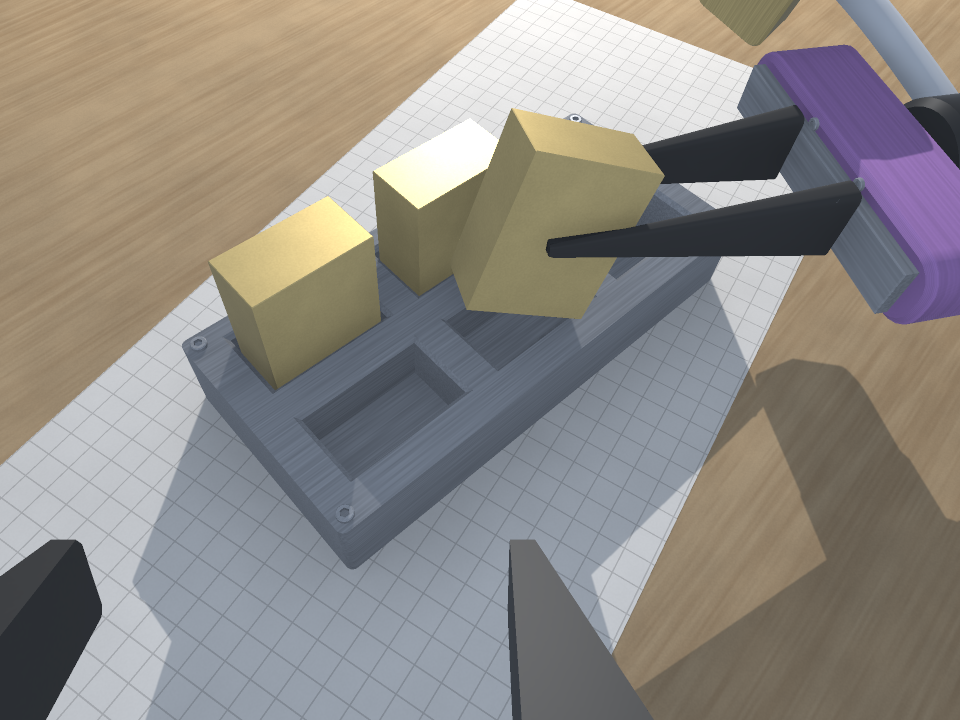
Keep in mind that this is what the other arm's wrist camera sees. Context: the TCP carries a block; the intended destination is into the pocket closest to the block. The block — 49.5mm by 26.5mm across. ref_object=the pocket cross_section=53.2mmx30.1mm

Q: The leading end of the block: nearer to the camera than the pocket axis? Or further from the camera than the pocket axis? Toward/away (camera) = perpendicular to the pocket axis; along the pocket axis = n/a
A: nearer
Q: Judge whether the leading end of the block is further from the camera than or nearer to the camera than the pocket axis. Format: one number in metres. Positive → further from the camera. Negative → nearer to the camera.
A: -0.0020
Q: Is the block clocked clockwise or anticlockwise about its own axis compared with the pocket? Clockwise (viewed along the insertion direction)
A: clockwise
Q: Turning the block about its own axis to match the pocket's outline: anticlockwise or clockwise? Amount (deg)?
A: anticlockwise, 29 degrees
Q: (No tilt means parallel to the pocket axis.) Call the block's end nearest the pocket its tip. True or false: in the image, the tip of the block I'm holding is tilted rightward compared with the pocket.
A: False
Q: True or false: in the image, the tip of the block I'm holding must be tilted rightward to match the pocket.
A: True
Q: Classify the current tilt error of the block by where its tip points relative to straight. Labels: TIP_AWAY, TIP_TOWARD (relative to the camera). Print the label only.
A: TIP_TOWARD
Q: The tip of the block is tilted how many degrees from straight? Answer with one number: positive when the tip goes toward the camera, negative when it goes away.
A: +15°
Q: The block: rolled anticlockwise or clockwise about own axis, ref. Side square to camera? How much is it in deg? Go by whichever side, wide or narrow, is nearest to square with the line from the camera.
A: anticlockwise, 34 degrees
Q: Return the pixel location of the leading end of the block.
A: [515, 292]
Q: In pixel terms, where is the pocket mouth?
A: [519, 306]
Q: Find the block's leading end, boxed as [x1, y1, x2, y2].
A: [449, 264, 580, 319]
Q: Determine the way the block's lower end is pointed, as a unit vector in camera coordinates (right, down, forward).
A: [-0.33, 0.68, 0.65]
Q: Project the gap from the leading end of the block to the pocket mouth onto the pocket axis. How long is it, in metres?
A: 0.0111 m
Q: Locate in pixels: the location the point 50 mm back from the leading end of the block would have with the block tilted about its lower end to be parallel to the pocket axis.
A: [530, 196]
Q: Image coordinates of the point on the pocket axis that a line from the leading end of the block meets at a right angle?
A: [522, 289]
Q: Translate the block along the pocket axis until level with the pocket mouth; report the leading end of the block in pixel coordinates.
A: [512, 309]
